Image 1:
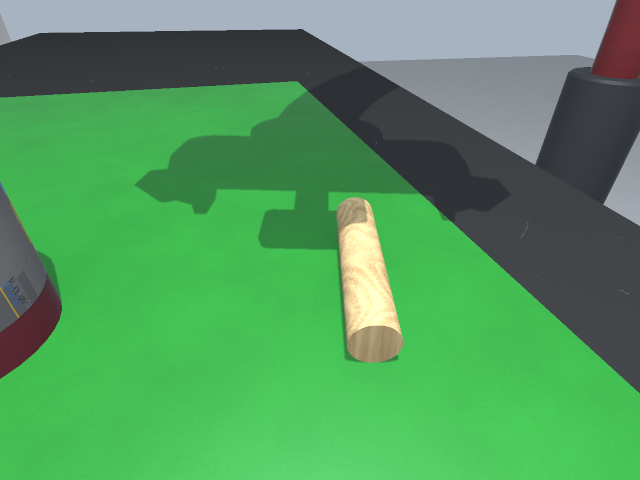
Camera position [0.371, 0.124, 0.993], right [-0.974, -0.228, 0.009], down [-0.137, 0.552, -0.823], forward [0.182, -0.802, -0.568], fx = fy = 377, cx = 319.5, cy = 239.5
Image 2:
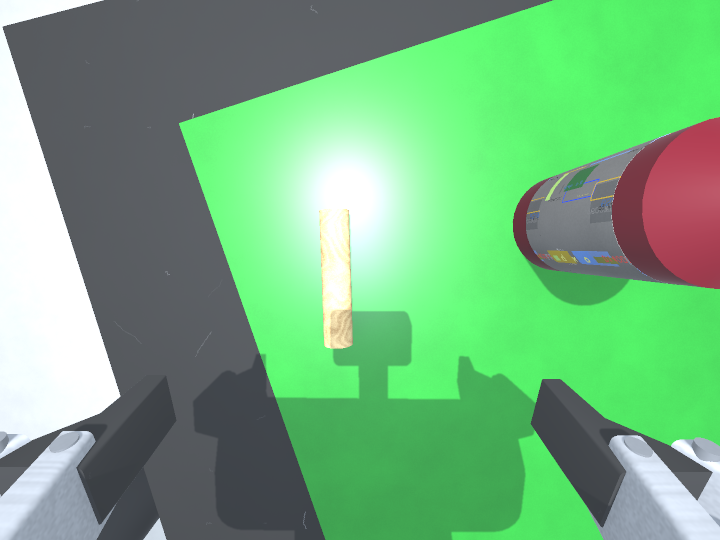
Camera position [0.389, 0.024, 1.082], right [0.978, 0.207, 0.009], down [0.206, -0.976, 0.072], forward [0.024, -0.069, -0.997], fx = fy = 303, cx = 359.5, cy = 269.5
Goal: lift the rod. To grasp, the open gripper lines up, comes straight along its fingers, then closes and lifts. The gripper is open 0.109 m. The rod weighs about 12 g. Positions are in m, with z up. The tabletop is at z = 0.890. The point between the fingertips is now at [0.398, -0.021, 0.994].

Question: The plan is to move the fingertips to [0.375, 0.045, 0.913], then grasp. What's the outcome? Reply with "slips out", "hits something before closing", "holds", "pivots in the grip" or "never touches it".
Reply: never touches it

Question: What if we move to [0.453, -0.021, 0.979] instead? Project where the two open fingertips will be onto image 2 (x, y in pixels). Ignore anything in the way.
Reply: [355, 408] and [661, 411]
